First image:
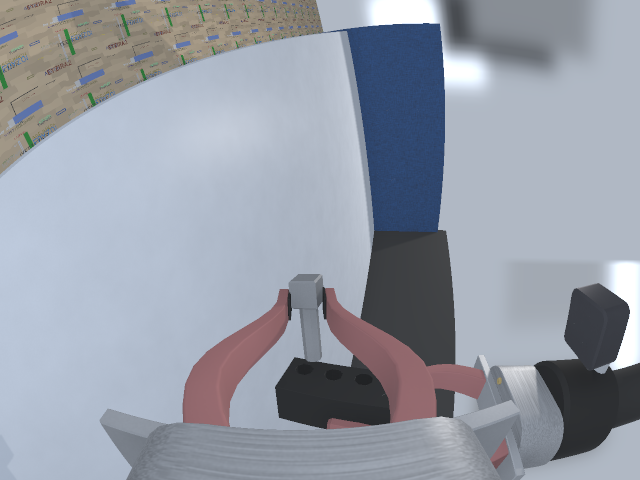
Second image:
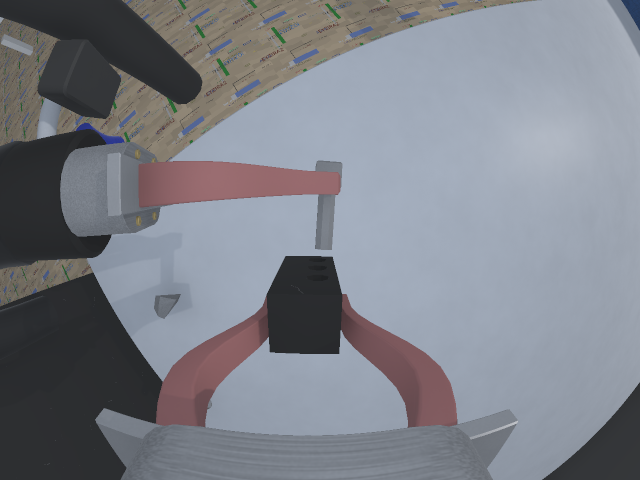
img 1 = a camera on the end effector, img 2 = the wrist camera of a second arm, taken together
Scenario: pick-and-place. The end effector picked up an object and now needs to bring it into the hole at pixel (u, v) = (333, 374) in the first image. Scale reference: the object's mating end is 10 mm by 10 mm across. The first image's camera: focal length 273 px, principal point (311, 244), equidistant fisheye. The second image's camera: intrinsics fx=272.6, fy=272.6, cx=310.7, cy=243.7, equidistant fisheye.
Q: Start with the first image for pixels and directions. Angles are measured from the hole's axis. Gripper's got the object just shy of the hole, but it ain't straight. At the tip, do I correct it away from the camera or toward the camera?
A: Away

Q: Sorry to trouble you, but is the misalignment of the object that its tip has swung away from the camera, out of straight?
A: No

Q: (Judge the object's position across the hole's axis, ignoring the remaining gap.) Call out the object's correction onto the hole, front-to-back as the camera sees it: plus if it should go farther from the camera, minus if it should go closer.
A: -7 mm

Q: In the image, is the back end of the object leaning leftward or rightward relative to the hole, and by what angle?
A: Leftward, 4°

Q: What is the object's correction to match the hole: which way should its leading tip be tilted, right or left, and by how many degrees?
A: Left, 4 degrees

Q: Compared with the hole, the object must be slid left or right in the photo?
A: Right

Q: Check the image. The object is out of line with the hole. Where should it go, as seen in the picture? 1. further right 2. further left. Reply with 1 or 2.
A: 1

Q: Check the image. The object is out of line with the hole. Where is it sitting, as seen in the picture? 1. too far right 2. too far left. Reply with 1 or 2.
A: 2
